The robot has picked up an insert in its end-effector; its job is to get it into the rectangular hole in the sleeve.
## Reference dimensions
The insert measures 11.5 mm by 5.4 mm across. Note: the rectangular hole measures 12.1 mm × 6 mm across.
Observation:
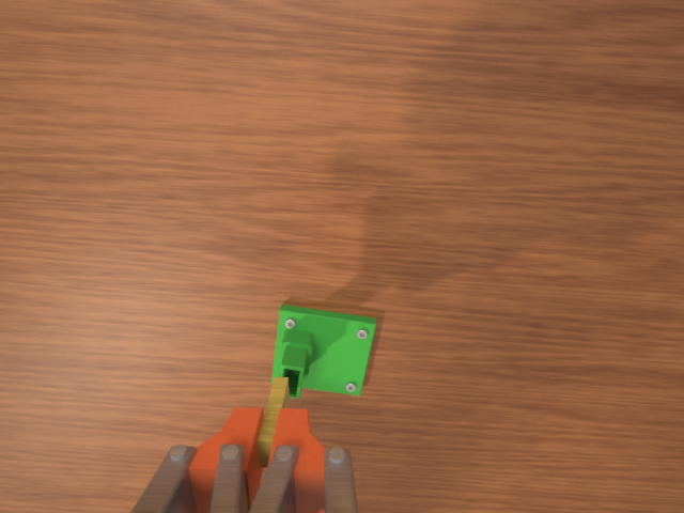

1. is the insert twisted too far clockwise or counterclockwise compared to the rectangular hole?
counterclockwise

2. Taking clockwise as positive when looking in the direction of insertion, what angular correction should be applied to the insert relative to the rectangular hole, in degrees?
9°

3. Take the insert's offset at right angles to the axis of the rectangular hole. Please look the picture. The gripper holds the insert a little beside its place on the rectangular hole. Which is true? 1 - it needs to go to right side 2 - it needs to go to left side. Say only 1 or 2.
1

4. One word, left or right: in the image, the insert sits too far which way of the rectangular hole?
left

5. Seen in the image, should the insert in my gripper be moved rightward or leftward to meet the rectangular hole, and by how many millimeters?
Rightward, 2.8 mm
